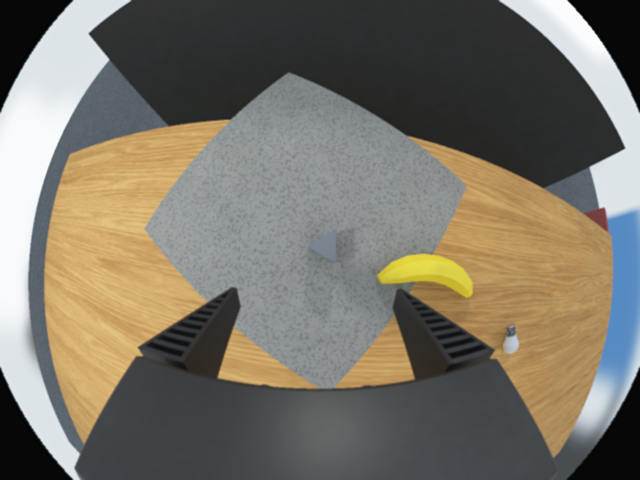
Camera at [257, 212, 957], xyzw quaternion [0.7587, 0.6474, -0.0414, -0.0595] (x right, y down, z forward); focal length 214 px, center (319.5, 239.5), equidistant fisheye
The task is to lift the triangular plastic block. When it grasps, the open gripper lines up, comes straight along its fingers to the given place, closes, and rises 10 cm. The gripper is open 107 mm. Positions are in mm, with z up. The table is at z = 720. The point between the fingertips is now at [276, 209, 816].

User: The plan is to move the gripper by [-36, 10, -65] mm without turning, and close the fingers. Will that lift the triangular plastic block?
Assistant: No

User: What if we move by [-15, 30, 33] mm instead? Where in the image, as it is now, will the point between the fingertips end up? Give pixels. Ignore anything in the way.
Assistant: [369, 269]

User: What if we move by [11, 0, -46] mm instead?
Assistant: [318, 305]
